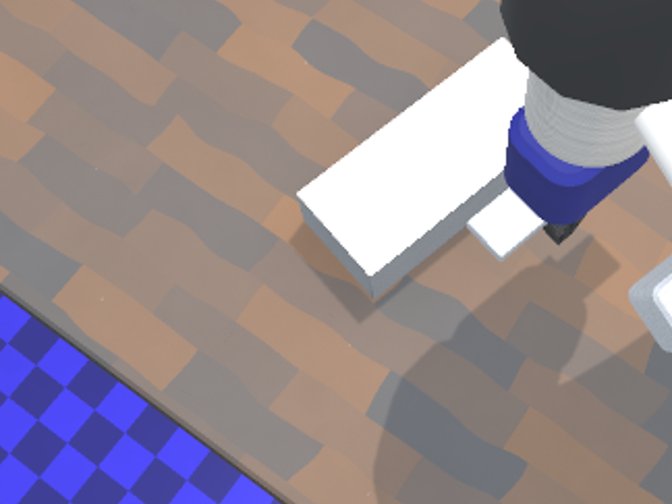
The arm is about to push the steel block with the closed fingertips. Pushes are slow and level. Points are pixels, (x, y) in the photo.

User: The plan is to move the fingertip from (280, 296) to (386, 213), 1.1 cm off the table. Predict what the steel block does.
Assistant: It slides along with almost no turn.
